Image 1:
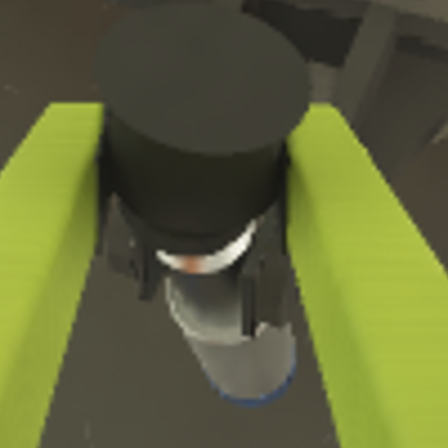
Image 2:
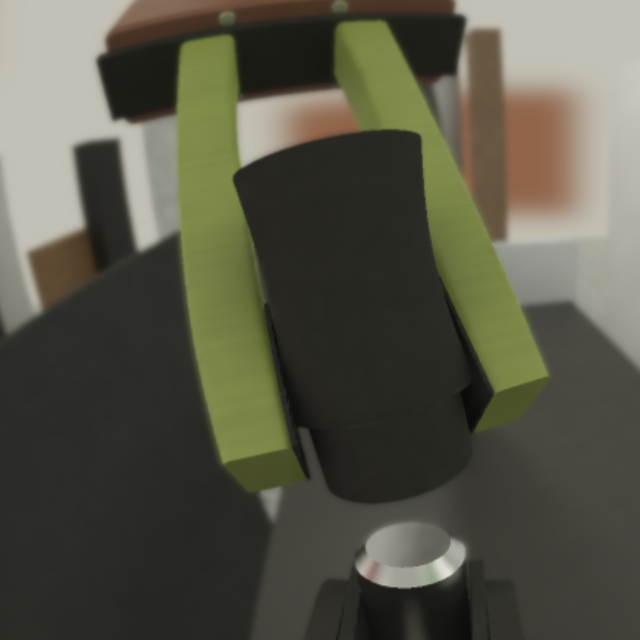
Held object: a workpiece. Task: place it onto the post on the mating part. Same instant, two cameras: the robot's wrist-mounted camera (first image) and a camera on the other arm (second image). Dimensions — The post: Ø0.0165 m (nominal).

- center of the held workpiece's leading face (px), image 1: (188, 189)
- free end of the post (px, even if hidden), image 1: (198, 217)
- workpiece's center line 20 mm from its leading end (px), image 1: (195, 141)
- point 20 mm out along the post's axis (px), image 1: (183, 174)
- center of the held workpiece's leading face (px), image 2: (399, 465)
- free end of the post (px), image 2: (408, 543)
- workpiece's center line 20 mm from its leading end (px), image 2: (361, 322)
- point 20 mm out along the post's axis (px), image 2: (394, 416)
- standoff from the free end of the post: 13 mm
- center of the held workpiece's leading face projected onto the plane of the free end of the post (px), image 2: (408, 543)
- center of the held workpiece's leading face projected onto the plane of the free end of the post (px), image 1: (198, 216)
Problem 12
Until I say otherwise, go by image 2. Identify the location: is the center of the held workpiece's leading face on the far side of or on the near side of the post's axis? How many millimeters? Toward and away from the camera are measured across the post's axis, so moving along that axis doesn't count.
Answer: 0 mm
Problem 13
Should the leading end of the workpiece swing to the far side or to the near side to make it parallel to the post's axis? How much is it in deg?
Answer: 1 deg to the near side
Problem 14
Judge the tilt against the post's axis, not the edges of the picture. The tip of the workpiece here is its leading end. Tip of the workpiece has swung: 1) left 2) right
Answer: 2
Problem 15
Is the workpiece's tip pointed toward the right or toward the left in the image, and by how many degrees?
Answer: Toward the right, 9°
